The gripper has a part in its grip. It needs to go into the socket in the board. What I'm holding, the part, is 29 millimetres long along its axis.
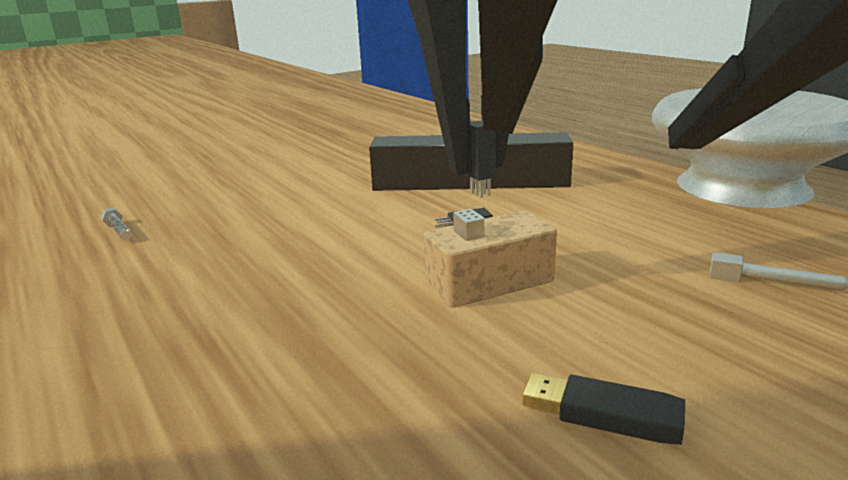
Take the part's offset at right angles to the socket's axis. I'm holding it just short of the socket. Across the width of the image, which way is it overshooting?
To the right.

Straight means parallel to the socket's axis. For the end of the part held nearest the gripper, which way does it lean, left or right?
left

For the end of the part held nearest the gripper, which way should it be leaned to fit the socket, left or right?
right

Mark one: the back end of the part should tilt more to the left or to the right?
right
